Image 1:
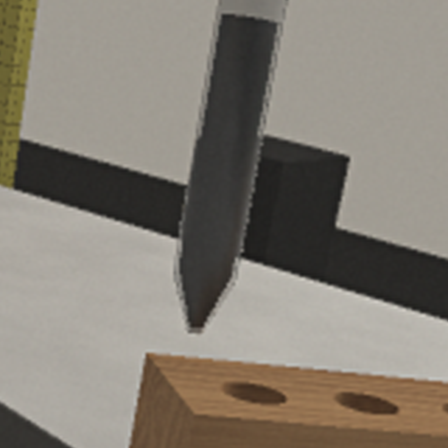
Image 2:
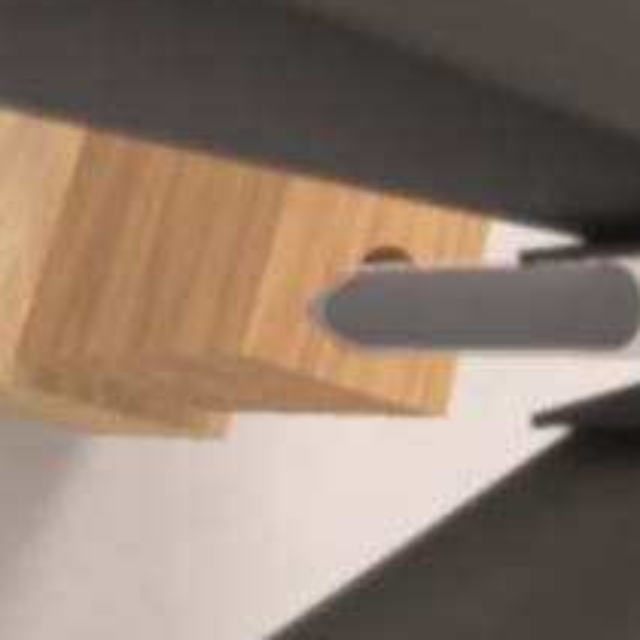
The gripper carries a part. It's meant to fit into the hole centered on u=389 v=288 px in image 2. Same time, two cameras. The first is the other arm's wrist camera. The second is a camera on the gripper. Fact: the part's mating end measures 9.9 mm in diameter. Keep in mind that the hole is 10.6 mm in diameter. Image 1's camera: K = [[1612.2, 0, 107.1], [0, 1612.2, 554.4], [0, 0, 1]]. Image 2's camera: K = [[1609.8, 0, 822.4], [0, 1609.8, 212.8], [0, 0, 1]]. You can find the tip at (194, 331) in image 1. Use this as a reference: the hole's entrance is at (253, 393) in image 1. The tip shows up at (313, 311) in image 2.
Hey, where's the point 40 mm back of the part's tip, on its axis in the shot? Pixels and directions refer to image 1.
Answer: (240, 69)
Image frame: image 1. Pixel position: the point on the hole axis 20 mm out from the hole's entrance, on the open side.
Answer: (279, 264)
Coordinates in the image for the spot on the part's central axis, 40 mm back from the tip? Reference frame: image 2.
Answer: (559, 307)
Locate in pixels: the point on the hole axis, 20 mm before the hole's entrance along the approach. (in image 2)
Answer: (498, 283)
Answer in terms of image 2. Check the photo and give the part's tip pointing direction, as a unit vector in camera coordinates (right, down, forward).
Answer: [-0.79, 0.05, 0.61]
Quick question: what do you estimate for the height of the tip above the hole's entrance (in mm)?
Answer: 5.2 mm
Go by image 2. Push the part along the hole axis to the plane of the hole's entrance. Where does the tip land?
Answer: (286, 312)
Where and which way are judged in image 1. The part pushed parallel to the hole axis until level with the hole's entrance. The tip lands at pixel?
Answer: (188, 363)
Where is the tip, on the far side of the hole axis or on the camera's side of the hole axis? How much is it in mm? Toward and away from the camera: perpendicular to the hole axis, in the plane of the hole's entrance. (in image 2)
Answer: Camera's side, 14.3 mm
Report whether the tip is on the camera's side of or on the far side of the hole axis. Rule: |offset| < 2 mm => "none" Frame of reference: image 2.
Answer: Camera's side
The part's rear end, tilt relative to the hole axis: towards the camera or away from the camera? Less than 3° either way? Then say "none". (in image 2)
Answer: none
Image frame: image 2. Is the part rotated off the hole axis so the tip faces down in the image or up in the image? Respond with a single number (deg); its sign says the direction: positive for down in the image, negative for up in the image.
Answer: -1
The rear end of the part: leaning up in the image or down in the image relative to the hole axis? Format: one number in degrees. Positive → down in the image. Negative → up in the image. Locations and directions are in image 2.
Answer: 1
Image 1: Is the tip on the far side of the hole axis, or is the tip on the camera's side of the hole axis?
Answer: Far side
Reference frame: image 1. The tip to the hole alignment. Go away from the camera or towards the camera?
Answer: Towards
